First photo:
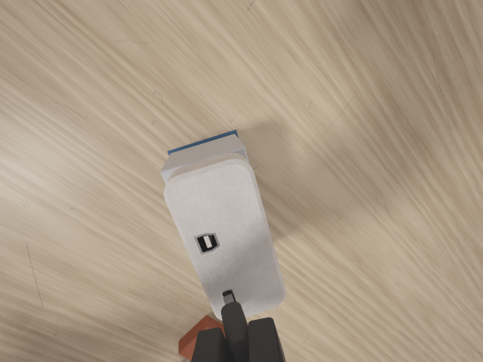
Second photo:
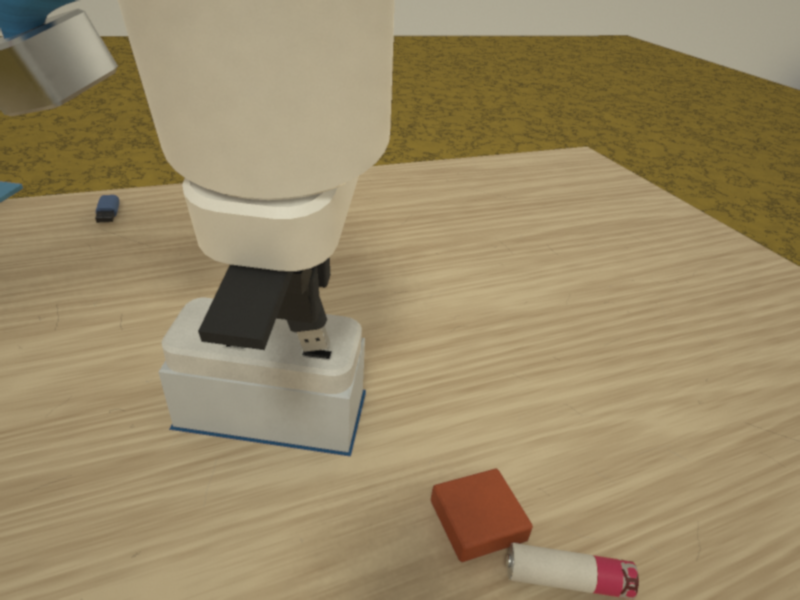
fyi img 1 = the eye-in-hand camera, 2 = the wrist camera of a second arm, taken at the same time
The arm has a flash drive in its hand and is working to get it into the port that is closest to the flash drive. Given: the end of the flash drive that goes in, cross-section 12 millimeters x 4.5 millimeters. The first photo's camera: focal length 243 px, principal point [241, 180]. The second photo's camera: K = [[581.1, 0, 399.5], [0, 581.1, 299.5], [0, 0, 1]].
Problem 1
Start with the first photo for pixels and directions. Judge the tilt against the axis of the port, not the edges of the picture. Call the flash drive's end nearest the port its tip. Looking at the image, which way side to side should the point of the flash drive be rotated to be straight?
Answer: Right
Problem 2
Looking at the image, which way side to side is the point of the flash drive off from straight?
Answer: Left
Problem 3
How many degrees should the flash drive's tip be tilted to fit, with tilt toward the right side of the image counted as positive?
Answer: 3.9°
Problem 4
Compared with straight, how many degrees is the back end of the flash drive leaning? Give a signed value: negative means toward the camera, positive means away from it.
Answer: -19.2°
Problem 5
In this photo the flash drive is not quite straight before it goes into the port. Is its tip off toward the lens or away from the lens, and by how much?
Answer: Away from the lens, 19.2°
